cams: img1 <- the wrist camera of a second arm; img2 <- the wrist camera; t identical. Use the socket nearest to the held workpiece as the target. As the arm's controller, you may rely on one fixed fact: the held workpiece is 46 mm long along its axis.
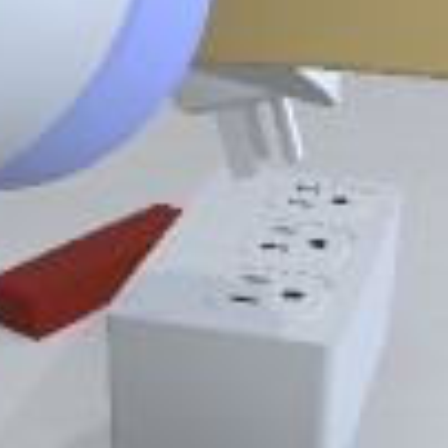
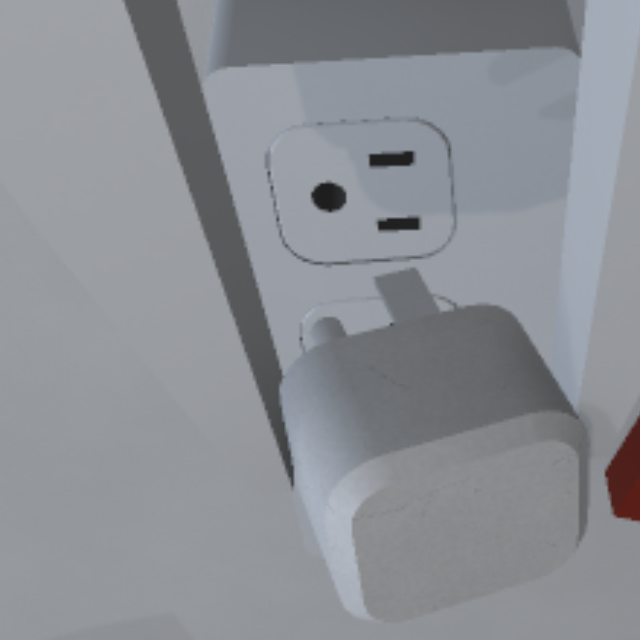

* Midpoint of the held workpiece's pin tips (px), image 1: x=272, y=165
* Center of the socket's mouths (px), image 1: x=269, y=291
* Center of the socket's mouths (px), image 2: x=364, y=194
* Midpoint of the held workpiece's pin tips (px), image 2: x=364, y=318
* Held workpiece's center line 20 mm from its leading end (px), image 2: x=406, y=403
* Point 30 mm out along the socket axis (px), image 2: x=366, y=307
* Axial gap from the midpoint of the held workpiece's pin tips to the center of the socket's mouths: 35.4 mm
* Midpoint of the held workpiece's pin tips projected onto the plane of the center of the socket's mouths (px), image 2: x=362, y=182
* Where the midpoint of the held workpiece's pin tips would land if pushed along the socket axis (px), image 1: x=267, y=295
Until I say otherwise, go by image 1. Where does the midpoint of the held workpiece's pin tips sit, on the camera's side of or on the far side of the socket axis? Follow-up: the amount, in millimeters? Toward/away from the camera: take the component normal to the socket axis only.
2.3 mm to the camera's side
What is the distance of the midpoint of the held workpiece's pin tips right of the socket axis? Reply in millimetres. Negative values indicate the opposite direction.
-0.4
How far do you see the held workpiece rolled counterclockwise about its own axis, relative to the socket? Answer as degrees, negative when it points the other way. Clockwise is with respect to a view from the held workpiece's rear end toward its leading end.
0
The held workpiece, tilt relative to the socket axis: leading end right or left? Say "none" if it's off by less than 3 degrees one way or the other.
Right
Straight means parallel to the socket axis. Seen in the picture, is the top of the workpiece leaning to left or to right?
left
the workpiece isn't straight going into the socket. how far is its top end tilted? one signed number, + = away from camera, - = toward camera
+3°
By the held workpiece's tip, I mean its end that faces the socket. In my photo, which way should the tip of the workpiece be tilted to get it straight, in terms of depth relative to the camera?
Away from the camera
